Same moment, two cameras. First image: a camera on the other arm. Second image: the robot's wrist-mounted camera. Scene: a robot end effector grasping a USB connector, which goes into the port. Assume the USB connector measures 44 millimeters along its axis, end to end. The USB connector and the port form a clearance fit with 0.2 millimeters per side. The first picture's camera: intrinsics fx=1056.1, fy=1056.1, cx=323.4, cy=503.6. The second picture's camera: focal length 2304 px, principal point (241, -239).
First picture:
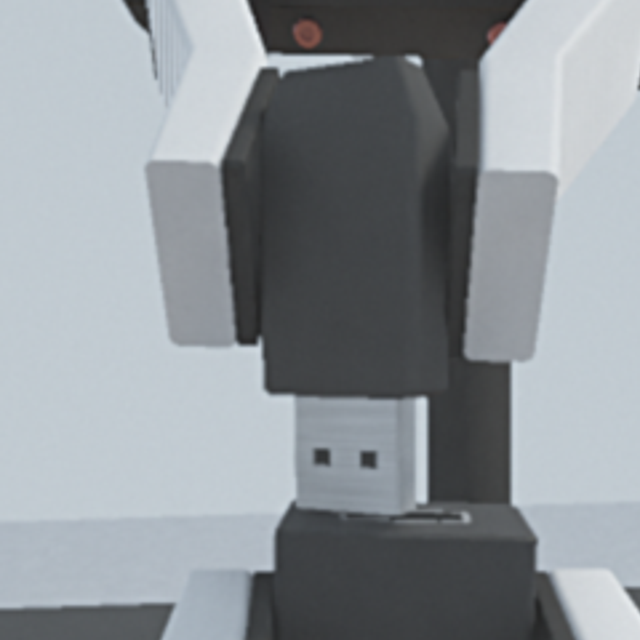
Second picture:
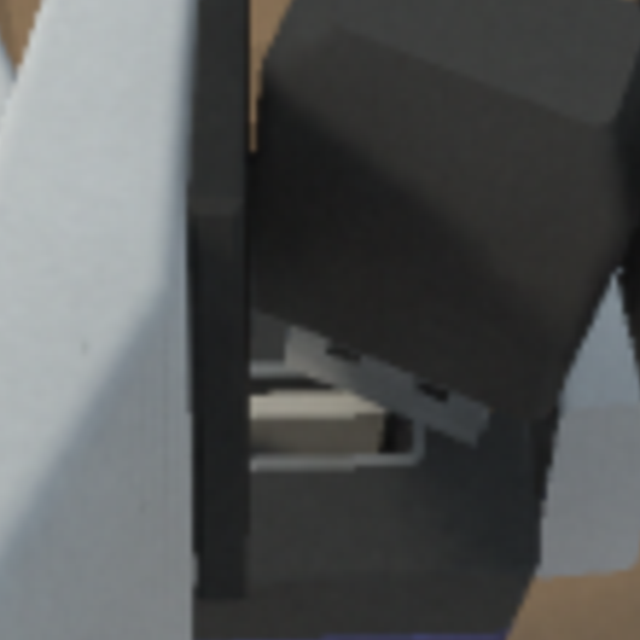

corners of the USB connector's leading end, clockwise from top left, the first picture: (294, 509), (315, 502), (416, 510), (398, 517)
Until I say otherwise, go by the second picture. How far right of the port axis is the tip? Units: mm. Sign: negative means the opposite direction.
4.6
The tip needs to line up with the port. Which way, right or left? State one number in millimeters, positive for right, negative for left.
-4.6
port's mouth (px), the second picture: (304, 415)
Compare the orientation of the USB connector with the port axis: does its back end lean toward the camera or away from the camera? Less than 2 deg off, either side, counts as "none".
none
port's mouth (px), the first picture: (404, 515)
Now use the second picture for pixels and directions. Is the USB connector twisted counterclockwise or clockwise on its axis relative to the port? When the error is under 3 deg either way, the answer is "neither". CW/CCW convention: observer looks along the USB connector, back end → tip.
clockwise
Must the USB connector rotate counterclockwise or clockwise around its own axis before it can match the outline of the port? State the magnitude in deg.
counterclockwise, 24.7 deg
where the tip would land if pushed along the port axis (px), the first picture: (355, 518)
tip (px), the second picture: (392, 372)
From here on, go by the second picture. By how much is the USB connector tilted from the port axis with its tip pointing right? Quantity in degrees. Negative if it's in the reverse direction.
-1.6
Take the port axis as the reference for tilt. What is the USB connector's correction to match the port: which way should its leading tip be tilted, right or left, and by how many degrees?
Right, 1.6 degrees
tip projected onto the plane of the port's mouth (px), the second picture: (391, 377)
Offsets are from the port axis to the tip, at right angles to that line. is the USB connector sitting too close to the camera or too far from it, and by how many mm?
too far from the camera, 3.1 mm
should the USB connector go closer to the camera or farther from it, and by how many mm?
closer to the camera, 3.1 mm
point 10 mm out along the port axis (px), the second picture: (310, 353)
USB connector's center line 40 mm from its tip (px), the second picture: (479, 53)
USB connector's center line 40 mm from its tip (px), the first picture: (351, 107)
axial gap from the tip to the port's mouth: 0.9 mm
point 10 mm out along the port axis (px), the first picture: (407, 421)
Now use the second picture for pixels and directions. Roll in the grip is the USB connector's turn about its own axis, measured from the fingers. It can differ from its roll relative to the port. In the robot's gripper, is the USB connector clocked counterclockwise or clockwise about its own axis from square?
clockwise
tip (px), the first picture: (355, 509)
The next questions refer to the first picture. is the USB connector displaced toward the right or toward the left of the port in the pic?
toward the left
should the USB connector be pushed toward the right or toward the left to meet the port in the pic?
toward the right
